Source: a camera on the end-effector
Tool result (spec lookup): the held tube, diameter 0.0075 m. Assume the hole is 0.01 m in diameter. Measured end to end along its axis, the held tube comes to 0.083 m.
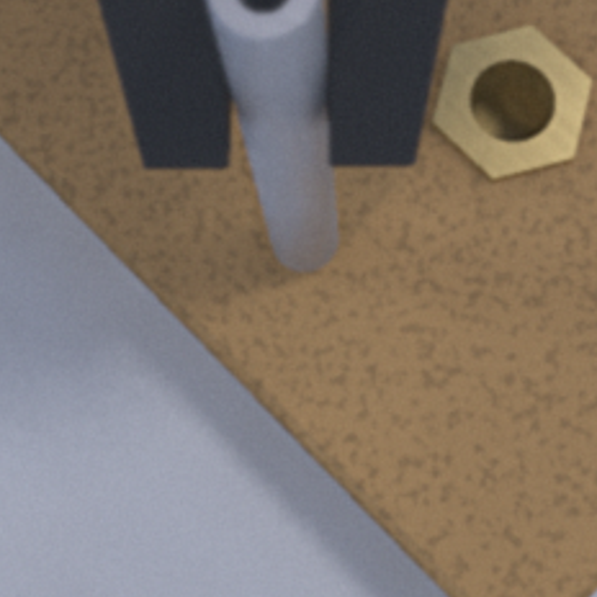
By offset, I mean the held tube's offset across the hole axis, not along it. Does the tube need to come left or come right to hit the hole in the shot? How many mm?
Right, 24 mm
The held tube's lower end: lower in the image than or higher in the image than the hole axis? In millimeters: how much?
Lower, 16 mm
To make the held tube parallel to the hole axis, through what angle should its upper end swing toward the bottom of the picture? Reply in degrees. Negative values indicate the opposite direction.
0
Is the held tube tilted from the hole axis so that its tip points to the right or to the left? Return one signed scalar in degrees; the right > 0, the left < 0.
0
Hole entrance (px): [512, 100]
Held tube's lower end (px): [305, 239]
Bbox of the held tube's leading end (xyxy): [272, 207, 337, 271]
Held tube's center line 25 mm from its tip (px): [296, 189]
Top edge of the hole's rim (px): [511, 59]
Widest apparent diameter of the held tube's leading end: 66 px
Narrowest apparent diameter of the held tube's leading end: 65 px
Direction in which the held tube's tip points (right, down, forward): [0.03, 0.27, 0.96]
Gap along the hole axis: 0 mm
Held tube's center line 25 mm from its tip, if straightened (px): [297, 188]
